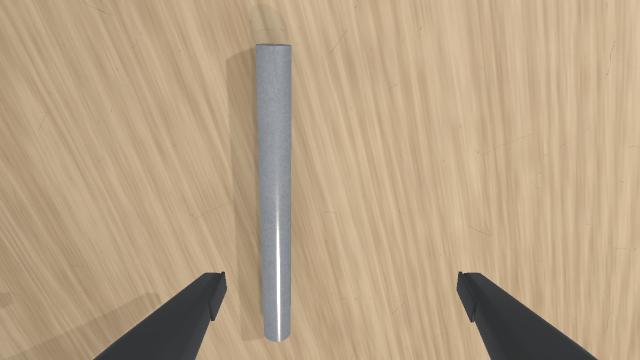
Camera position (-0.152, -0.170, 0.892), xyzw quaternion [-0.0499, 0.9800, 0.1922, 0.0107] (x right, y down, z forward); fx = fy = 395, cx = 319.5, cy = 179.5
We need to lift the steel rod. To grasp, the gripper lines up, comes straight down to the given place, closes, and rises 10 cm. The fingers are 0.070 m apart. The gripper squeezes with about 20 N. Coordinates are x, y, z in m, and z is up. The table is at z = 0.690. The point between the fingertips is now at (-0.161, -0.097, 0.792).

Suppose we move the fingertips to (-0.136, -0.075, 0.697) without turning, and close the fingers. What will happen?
It's held firmly, and lifts cleanly.

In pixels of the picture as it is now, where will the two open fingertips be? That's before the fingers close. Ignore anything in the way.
(226, 203) and (353, 202)

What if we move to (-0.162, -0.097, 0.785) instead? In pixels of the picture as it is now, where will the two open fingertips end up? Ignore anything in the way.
(233, 267) and (452, 267)
